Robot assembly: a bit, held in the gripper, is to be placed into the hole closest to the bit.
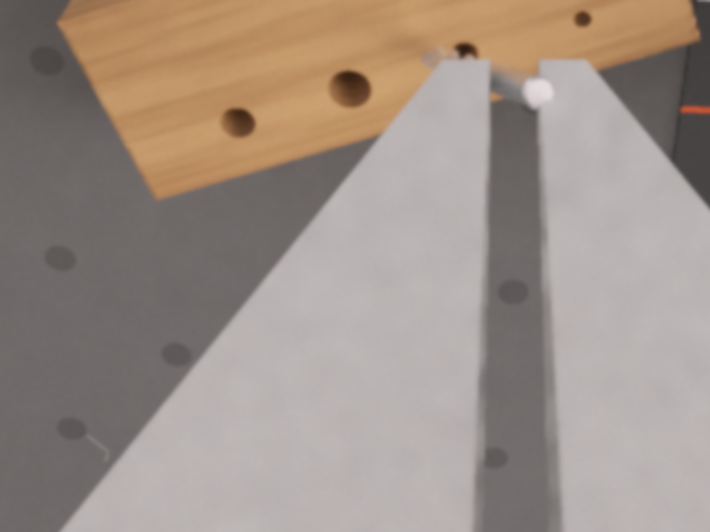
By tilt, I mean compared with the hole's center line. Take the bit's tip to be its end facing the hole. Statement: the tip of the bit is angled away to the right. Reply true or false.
false
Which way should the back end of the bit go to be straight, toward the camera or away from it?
Away from the camera, by 26°.
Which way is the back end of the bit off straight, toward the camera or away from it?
Toward the camera, by 26°.
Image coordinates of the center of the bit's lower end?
(432, 56)
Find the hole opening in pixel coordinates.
(464, 54)
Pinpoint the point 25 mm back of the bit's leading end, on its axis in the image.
(472, 70)
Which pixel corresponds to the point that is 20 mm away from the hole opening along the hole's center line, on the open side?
(460, 125)
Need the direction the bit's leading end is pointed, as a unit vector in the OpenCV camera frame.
[-0.27, -0.05, 0.96]
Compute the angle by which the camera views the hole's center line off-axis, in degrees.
29
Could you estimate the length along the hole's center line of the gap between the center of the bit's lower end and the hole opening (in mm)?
2.7
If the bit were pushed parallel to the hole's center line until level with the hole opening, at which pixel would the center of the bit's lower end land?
(433, 47)
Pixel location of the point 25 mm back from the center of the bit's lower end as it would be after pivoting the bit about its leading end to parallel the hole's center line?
(423, 148)
